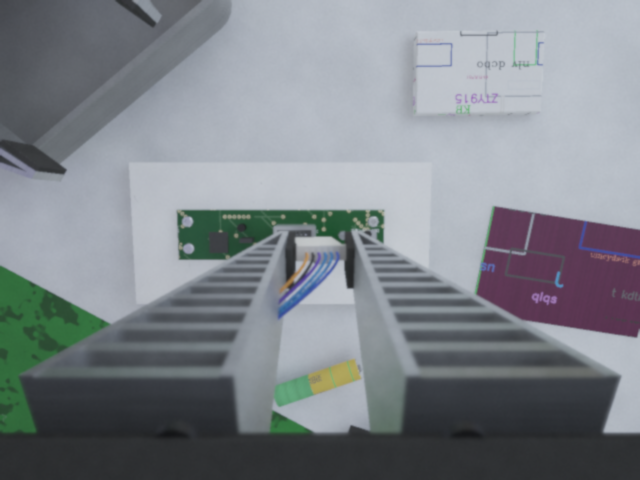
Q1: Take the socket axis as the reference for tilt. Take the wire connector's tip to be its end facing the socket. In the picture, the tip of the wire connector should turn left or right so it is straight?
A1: right

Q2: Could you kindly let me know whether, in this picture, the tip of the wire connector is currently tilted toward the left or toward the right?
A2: The tip is tilted toward the left.

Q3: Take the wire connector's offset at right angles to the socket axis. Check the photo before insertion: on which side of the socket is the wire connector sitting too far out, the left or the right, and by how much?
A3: The right, 8 mm

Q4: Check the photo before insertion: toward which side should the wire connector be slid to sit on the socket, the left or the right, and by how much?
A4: The left, 8 mm

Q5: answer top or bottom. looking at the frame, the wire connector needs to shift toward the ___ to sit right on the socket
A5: top

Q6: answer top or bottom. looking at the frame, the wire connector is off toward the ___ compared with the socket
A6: bottom

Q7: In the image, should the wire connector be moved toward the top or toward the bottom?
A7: Top
